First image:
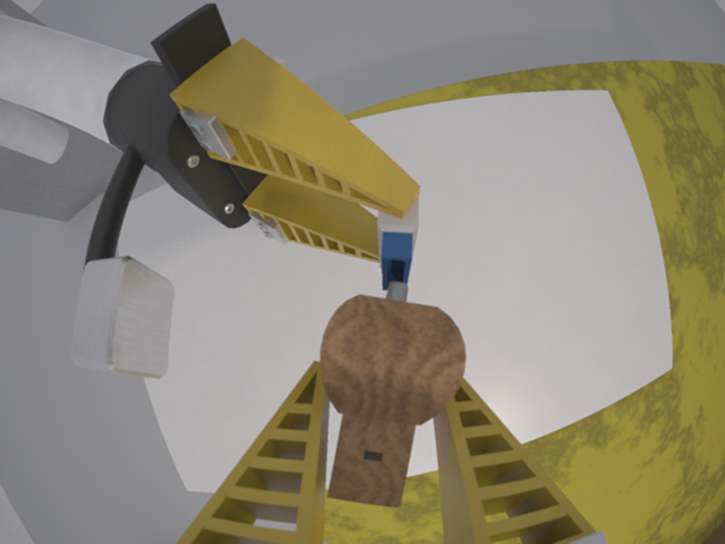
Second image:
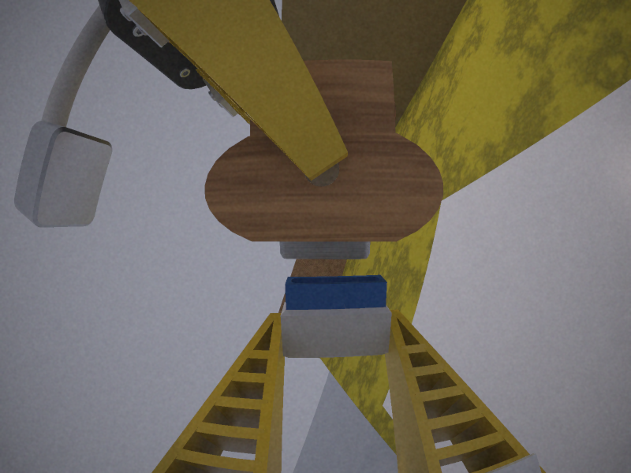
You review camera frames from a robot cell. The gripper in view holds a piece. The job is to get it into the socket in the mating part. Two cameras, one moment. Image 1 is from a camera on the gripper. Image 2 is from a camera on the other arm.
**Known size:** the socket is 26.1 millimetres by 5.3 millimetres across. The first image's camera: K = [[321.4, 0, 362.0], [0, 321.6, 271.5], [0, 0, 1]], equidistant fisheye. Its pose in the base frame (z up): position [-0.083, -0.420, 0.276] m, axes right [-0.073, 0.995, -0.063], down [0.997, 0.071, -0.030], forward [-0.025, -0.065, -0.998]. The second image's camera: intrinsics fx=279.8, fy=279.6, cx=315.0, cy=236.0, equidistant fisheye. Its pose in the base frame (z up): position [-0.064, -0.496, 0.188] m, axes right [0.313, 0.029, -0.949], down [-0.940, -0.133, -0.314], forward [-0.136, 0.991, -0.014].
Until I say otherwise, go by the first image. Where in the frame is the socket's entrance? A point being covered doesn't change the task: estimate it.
[395, 276]

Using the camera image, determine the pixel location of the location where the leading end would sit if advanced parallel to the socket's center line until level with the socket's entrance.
[395, 273]

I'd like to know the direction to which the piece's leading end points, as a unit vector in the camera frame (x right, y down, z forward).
[0.17, -0.92, 0.34]

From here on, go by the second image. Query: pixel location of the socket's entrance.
[335, 279]

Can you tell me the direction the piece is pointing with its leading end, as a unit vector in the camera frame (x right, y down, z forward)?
[0.02, 0.98, 0.21]

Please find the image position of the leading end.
[324, 256]

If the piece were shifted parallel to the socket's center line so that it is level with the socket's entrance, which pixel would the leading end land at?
[325, 279]

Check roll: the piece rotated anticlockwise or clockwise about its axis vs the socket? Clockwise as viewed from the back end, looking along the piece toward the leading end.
Clockwise

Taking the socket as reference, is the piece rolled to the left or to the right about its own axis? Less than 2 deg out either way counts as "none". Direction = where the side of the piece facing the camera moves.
Left

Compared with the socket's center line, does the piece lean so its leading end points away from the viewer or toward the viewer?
Away

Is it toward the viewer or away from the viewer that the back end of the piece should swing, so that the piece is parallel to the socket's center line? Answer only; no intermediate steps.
Away

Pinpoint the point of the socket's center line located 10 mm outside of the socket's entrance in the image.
[335, 246]

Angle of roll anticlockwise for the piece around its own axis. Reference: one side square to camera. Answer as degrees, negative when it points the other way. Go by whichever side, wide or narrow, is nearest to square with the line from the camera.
-2

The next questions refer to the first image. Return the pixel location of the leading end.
[394, 295]

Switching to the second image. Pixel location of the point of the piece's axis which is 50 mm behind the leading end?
[322, 82]

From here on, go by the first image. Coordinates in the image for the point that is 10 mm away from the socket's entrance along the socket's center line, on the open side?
[393, 308]
